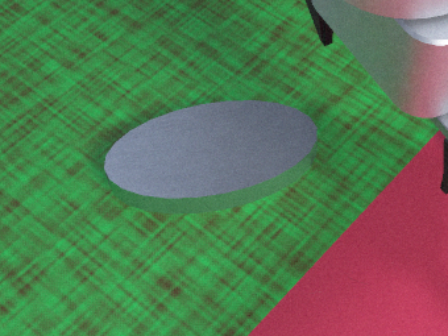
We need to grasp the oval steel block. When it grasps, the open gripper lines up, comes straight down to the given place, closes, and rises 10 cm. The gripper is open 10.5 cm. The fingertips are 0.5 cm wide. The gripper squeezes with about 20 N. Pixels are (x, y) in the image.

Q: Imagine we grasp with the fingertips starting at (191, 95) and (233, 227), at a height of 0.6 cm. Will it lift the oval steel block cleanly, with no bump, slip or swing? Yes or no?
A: Yes
